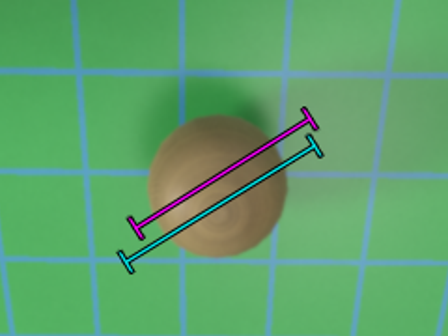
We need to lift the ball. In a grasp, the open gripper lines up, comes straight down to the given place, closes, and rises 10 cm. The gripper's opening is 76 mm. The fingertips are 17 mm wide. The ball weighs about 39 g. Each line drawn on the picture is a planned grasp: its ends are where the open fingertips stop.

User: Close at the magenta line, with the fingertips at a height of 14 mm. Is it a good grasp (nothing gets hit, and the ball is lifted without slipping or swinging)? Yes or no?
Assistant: Yes
